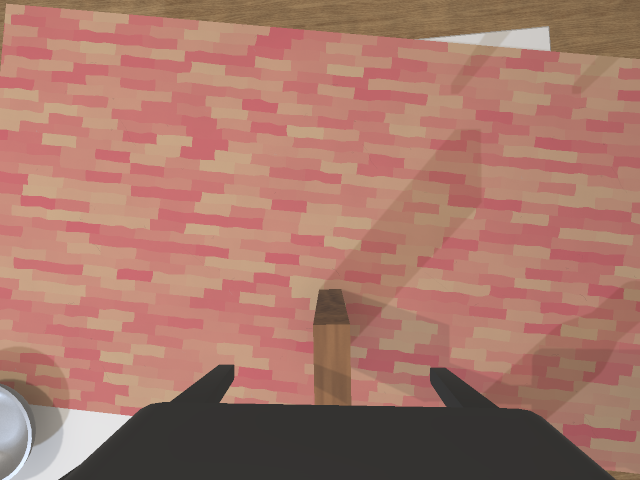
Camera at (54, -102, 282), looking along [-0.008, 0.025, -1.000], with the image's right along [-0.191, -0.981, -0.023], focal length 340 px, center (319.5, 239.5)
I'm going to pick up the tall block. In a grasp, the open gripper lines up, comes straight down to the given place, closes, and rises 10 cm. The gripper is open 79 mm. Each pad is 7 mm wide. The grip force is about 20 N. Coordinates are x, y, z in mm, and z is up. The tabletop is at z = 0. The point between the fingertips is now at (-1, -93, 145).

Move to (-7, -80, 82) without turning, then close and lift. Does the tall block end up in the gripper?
Yes
